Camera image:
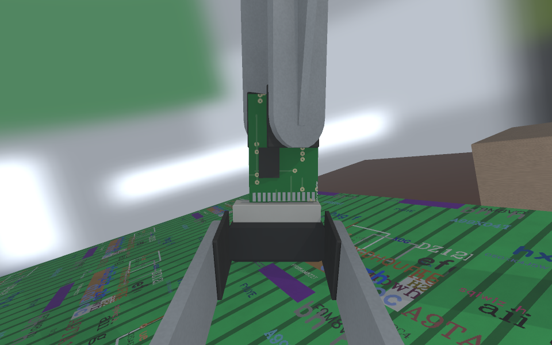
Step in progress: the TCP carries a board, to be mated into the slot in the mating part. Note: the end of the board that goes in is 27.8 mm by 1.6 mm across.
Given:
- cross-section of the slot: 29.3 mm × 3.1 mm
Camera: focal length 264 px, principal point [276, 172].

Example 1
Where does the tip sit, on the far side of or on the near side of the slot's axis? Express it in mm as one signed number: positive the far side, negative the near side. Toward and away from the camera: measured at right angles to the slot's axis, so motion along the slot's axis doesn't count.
0

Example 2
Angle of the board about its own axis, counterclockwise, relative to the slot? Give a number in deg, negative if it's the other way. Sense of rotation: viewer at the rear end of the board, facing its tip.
3

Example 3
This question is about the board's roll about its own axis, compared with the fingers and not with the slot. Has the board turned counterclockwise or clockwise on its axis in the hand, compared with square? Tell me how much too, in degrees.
30 degrees clockwise

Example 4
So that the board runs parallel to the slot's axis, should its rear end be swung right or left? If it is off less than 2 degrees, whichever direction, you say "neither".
neither

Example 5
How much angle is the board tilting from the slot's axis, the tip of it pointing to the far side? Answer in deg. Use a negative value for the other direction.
-3

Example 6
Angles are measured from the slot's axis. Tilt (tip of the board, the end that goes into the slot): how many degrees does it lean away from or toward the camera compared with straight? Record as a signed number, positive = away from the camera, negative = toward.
-3°

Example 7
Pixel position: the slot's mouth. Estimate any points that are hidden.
[276, 202]

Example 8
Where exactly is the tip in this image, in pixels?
[283, 201]

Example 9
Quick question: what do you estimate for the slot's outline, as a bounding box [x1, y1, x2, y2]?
[240, 201, 313, 203]

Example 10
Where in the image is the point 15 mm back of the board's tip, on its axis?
[283, 165]

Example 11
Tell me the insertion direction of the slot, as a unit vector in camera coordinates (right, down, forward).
[0.00, 0.99, 0.15]

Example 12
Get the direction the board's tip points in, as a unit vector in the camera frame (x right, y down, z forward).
[0.00, 1.00, 0.10]

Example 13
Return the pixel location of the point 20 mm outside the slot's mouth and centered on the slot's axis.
[276, 153]

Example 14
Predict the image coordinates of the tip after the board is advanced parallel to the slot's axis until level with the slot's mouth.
[283, 202]

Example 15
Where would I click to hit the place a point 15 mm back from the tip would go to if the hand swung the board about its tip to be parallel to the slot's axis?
[283, 165]
